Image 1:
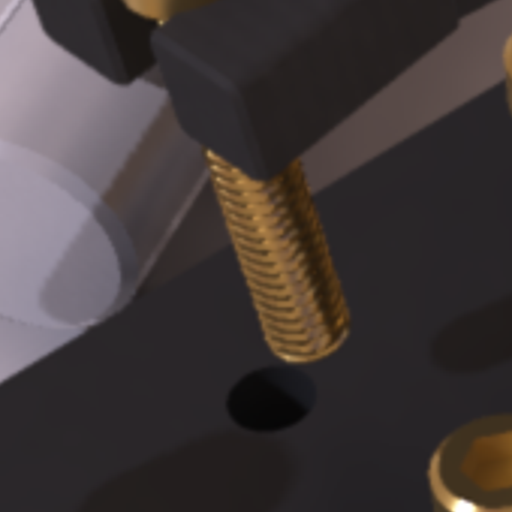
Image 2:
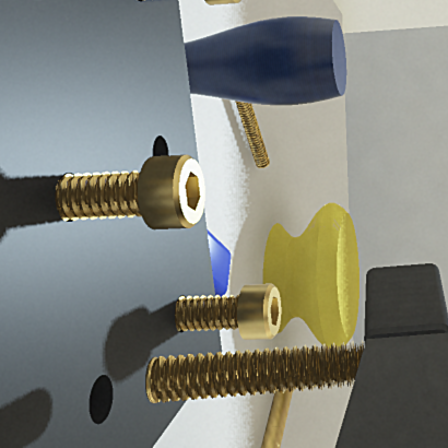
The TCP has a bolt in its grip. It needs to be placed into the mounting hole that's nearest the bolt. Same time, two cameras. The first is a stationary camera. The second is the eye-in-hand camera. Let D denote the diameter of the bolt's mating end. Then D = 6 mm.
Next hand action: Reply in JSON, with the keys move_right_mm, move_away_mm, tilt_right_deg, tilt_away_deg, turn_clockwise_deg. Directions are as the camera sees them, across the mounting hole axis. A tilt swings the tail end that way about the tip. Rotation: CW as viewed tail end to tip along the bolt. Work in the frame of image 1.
{"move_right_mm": -3.3, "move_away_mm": 2.3, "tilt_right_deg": 6, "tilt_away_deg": 3, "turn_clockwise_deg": 0}
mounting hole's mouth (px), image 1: (271, 398)
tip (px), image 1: (309, 332)
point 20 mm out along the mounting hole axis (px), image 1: (239, 203)
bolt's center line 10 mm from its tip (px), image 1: (280, 242)
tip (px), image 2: (152, 380)
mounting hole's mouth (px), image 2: (101, 399)
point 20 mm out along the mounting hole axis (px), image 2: (244, 396)
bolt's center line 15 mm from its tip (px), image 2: (266, 371)
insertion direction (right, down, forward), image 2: [-0.99, 0.05, 0.11]
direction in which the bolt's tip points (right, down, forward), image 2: [-1.00, 0.08, -0.01]
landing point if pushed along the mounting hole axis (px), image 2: (90, 381)
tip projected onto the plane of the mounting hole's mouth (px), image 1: (322, 412)

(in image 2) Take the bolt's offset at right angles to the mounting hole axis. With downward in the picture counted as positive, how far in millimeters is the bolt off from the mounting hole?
-2.3 mm

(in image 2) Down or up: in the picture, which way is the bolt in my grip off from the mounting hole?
up
